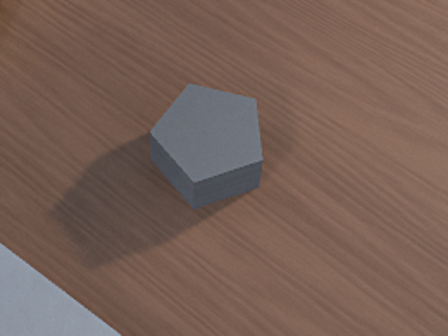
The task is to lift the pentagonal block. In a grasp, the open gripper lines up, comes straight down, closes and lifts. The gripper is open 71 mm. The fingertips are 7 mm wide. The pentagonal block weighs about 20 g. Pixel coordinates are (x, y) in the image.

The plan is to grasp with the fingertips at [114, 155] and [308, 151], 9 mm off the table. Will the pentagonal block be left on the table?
No.
